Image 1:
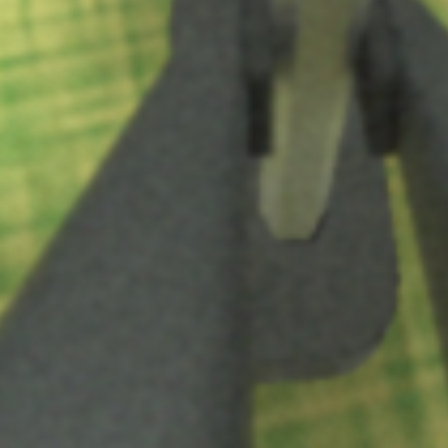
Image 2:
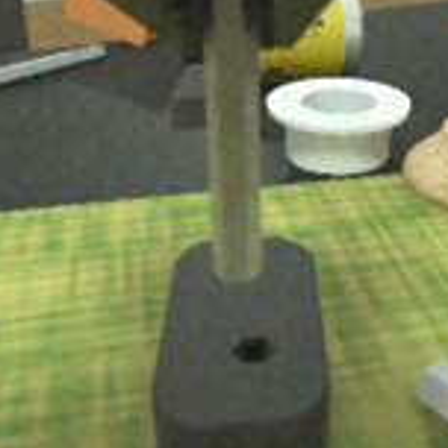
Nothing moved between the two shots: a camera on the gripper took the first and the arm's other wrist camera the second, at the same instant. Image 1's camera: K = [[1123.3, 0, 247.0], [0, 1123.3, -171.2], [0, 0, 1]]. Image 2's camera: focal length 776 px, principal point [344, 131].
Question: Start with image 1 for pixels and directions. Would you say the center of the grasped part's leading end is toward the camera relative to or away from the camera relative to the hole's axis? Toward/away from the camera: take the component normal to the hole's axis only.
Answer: Toward

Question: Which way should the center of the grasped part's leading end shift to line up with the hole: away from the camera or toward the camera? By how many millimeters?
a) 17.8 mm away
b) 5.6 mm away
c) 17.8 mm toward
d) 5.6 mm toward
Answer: b

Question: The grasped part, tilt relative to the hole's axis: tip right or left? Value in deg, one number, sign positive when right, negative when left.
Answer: 0

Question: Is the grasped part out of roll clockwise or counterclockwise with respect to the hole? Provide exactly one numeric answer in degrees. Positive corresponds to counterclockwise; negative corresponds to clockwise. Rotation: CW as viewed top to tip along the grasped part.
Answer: -3

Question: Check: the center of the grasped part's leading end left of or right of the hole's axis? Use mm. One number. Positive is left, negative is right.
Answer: 0.8

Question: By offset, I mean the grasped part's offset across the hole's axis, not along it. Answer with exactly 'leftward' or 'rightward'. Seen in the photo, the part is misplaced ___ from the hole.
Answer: leftward
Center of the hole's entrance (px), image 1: [298, 214]
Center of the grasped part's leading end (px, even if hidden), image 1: [291, 210]
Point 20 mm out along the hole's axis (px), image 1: [306, 157]
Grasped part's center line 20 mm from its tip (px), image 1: [300, 143]
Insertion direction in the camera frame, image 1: [-0.01, 0.60, 0.80]
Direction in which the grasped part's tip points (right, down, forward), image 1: [-0.01, 0.60, 0.80]
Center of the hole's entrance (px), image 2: [254, 349]
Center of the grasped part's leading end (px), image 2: [238, 273]
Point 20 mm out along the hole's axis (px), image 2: [251, 245]
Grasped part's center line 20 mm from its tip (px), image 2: [234, 151]
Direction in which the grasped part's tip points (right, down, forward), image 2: [-0.03, 0.93, 0.37]
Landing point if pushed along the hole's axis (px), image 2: [240, 371]
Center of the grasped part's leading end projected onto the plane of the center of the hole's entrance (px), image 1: [285, 258]

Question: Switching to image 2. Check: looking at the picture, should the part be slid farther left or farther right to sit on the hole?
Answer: Farther right
